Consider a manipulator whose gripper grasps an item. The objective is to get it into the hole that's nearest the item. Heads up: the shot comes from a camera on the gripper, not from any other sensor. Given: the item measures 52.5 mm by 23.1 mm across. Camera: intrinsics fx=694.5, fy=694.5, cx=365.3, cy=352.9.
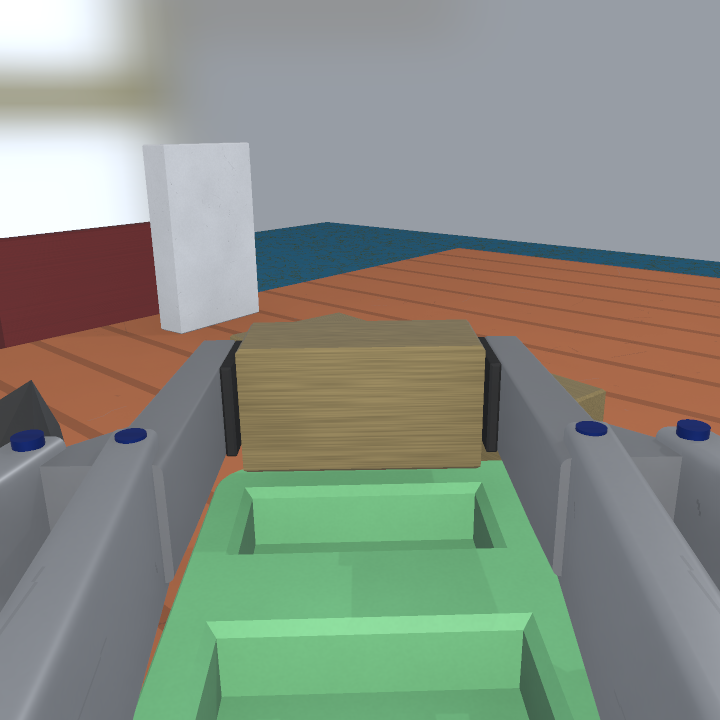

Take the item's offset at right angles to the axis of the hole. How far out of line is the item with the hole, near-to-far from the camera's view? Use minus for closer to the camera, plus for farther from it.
+13 mm
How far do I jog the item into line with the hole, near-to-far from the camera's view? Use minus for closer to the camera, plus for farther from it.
-13 mm
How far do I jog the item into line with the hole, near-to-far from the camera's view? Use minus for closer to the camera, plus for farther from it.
-13 mm
